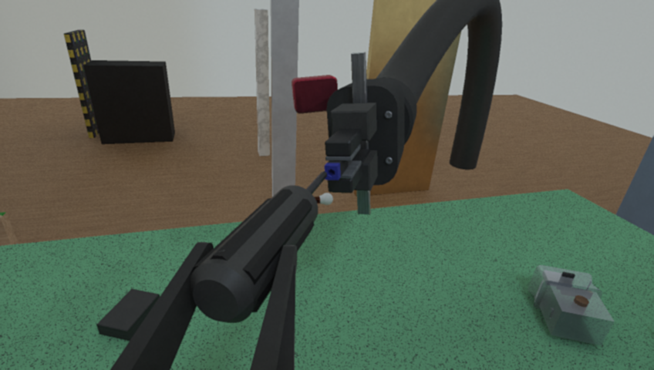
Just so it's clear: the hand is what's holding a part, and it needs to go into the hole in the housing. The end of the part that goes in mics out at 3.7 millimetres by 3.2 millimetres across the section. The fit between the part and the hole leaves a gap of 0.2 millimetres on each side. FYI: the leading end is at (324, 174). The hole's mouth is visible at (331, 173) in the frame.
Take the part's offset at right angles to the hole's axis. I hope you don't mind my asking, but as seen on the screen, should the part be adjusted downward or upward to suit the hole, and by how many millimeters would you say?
Downward, 4 mm
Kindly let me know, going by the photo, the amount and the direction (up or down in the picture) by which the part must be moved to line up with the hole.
Down, 4 mm
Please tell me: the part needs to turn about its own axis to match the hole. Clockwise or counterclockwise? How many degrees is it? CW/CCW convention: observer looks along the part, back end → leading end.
Unclear from this view: somewhere between 14° clockwise and 23° counterclockwise. I'd look again from closer, or from another side.
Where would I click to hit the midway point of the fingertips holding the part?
(249, 250)
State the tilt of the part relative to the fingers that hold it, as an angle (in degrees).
15
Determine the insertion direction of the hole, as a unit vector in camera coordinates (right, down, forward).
[0.27, -0.34, 0.90]
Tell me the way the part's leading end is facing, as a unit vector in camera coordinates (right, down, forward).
[0.27, -0.34, 0.90]
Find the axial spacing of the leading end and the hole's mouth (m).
0.012
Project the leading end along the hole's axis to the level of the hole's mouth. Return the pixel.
(330, 166)
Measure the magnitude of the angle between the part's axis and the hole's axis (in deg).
0
